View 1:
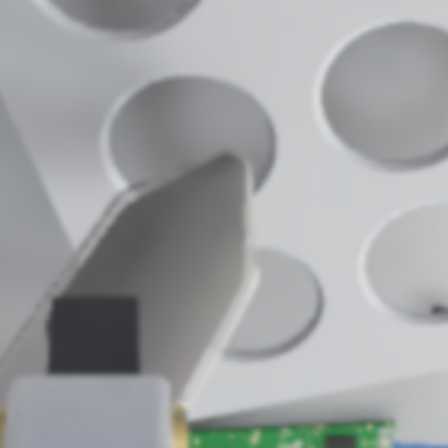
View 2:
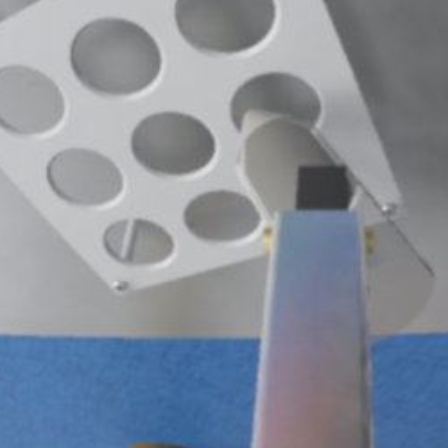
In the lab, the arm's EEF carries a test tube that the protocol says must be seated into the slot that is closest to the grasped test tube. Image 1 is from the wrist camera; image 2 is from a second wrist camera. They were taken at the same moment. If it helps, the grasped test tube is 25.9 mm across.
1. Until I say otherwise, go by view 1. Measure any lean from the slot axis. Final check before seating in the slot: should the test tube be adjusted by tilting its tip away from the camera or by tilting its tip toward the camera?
It should be adjusted by tilting its tip 3° away from the camera.
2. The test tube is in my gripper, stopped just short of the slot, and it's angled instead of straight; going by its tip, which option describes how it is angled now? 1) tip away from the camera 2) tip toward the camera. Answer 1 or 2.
2
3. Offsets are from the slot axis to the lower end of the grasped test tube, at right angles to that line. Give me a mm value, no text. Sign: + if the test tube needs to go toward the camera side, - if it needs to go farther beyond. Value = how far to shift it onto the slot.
1.1
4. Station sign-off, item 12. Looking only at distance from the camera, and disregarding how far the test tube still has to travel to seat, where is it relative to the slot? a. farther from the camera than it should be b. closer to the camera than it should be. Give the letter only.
a
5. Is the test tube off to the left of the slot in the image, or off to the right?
It's off to the right.
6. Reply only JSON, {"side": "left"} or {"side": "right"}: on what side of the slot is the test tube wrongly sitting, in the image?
{"side": "right"}
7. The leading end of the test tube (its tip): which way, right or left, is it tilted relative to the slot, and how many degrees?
Right, 22°
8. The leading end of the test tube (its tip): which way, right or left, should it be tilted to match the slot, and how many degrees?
Left, 22°
